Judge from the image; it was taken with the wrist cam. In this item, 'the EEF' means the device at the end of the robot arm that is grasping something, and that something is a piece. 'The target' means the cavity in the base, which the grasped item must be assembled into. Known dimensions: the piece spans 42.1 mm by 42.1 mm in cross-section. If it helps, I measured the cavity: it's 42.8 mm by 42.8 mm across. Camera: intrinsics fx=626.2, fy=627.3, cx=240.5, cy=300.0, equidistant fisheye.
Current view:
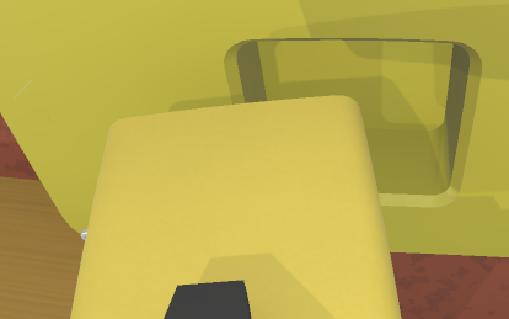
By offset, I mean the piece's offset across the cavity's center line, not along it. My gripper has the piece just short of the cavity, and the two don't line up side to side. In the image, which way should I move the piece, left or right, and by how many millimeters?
Right, 19 mm

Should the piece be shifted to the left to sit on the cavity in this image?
No

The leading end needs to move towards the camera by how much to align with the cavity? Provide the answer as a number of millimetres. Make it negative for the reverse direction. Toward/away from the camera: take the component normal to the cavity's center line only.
1

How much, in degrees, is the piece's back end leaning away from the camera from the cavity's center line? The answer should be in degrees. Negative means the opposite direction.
-6.3

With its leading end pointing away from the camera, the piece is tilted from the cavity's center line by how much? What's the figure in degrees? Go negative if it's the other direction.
6.3

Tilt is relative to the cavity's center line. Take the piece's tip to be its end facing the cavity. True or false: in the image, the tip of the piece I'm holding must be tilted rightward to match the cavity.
True

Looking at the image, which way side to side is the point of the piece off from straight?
Left
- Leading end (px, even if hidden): [245, 192]
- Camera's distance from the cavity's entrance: 12.6 cm
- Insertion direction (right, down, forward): [0.13, -0.87, 0.48]
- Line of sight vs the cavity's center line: 45.2°
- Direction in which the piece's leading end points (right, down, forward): [0.00, -0.82, 0.58]
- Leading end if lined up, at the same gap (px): [351, 199]
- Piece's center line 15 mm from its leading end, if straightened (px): [234, 260]
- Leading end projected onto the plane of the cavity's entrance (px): [256, 126]
